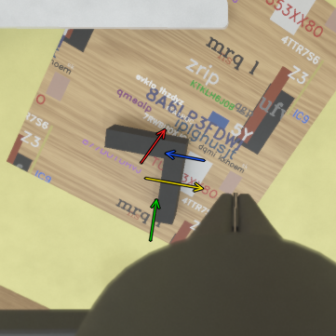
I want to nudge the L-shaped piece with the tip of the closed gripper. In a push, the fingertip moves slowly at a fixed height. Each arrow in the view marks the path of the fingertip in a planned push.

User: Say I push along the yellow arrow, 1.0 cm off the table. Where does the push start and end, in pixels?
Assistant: From [145, 178] to [202, 188]

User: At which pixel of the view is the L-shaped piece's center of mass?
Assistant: [159, 165]

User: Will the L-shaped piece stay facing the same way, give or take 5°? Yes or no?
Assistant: No
